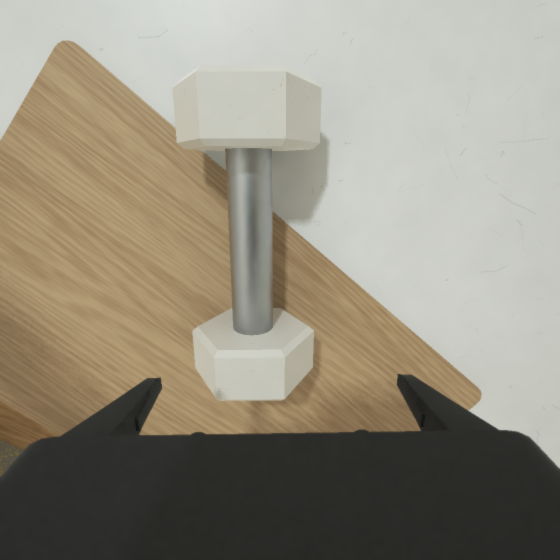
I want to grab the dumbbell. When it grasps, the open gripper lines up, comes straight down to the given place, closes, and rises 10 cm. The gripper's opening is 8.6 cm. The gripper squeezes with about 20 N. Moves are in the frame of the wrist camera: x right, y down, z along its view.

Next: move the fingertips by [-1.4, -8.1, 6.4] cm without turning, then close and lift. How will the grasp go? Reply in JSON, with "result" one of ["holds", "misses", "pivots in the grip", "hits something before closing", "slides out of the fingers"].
{"result": "pivots in the grip"}

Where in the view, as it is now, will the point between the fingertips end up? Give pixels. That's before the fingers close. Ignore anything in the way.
[253, 198]

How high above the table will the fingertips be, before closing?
2.9 cm

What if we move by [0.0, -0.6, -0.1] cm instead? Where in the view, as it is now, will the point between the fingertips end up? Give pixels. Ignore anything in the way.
[280, 365]

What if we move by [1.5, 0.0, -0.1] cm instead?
[321, 381]
